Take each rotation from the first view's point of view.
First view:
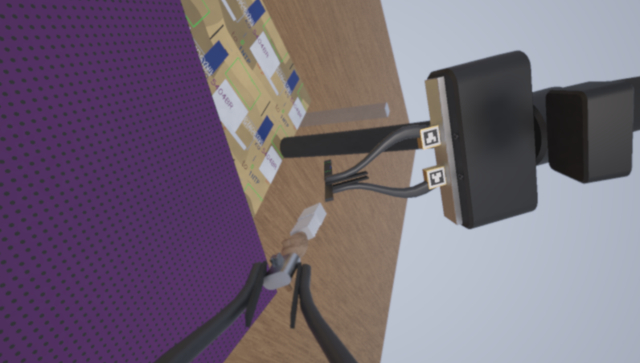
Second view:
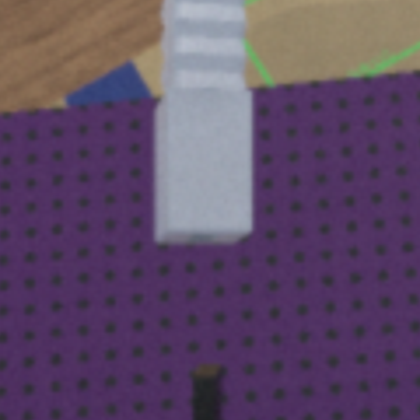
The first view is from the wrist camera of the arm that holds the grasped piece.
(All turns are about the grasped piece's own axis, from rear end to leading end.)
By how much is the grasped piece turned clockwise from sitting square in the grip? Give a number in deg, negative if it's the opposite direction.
-31

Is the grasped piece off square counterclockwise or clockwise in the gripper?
counterclockwise
